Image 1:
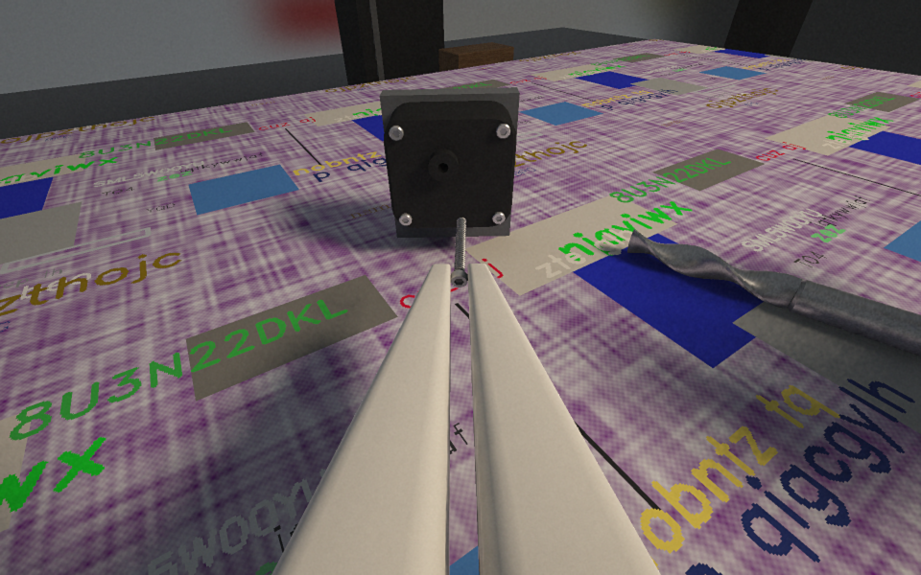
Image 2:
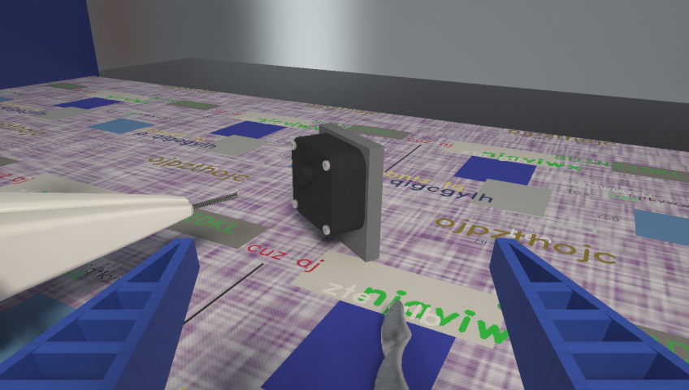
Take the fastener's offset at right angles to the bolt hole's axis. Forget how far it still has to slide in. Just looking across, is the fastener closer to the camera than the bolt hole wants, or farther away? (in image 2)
closer
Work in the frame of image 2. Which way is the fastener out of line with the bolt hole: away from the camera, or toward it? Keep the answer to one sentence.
It is out of line toward the camera.
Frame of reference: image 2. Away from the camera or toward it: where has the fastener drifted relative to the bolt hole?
Toward it
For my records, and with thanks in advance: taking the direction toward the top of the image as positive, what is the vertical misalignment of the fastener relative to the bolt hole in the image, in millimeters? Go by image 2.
-4 mm
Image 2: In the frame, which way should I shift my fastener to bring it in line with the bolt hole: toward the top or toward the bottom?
top
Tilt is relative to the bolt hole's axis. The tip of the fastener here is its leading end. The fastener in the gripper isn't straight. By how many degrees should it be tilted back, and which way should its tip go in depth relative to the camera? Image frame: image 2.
4.5°, tip away from the camera
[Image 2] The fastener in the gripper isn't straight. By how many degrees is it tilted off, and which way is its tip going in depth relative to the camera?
4.5°, tip toward the camera
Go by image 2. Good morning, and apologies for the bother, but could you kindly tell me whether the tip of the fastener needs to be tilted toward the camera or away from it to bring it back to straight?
Away
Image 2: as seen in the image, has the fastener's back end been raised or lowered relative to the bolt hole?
it's been lowered.
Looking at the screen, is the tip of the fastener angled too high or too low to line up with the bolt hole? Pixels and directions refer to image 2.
Too high
